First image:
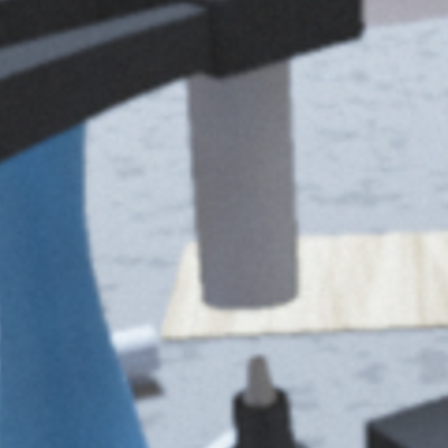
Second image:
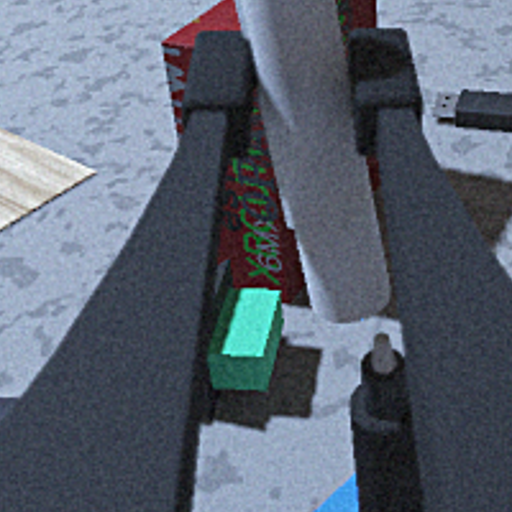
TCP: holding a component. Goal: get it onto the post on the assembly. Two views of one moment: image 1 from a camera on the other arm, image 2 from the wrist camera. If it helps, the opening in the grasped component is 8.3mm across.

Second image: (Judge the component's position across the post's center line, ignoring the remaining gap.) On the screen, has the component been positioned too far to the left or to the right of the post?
It has been positioned too far to the left.

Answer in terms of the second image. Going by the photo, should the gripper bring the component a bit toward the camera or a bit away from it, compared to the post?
A bit toward the camera, 2 mm.

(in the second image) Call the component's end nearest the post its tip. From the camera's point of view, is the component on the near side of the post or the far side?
The far side.

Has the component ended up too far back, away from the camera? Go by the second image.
Yes

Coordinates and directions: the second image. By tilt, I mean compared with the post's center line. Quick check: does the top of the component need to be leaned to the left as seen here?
No.

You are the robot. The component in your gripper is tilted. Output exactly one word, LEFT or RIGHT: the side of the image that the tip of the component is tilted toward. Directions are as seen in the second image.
RIGHT

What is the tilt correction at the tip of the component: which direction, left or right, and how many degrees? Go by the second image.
Left, 6.1°

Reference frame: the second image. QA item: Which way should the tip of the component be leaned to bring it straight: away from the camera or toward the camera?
The tip should be leaned 4.8° away from the camera.

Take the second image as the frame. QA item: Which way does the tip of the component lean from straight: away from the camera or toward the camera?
The tip leans 4.8° toward the camera.
